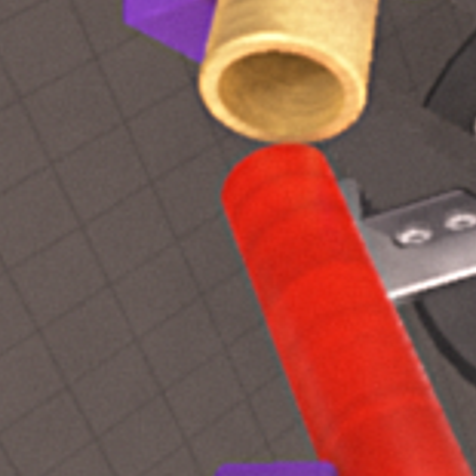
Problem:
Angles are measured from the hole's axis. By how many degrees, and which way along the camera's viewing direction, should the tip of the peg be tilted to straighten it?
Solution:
11° toward the camera
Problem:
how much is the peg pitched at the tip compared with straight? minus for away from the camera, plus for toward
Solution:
-11°
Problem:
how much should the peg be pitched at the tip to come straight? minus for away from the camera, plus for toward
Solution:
+11°
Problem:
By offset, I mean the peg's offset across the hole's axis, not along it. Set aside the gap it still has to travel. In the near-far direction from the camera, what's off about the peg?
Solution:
It's too far from the camera.
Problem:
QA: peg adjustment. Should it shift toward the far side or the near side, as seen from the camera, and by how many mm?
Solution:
Near side, 9.0 mm
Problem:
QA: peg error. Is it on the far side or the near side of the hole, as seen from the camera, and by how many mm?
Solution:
Far side, 9.0 mm
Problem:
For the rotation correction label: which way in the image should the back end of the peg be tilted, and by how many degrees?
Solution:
Left, 23°
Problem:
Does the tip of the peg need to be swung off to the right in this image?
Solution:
Yes.
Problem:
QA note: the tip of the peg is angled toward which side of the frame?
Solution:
Left
